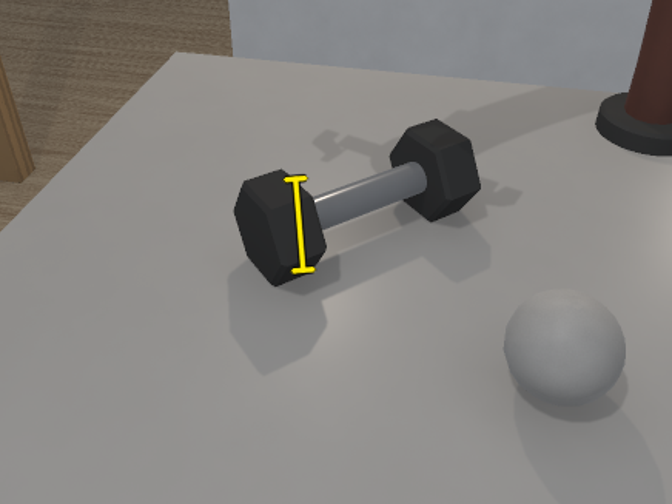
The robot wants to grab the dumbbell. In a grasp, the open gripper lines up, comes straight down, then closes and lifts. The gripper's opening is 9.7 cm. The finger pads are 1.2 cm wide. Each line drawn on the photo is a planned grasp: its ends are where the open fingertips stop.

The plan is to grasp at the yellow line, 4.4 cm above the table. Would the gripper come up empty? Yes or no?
Yes
